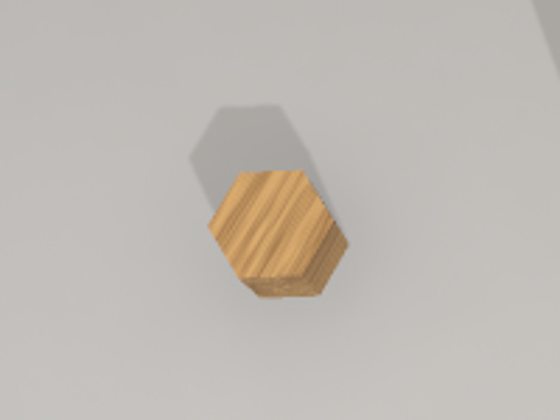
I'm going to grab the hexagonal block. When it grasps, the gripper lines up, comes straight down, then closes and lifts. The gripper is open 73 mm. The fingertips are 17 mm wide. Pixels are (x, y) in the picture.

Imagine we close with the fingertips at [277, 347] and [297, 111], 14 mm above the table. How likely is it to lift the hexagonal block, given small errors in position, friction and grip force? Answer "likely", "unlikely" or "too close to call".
likely
